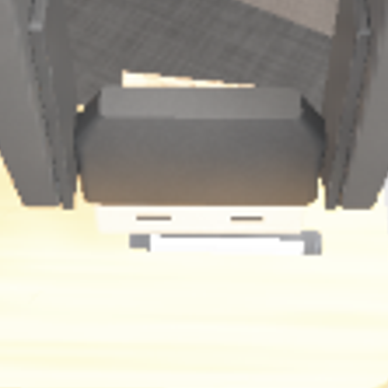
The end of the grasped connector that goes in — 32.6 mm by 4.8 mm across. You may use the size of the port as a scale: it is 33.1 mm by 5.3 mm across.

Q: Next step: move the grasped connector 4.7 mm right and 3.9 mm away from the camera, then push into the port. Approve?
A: No. Tilt the grasped connector's rear end 3° right, pivoting on its bottom. Then make that move, and push it straight in.
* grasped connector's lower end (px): (200, 221)
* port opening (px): (227, 239)
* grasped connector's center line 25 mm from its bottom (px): (201, 118)
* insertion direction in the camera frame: [-0.11, 0.58, 0.81]
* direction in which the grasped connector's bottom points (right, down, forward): [-0.06, 0.59, 0.81]
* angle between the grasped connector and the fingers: 0°
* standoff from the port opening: 10.4 mm
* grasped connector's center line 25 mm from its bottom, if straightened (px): (209, 120)
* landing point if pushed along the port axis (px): (197, 256)
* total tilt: 3°
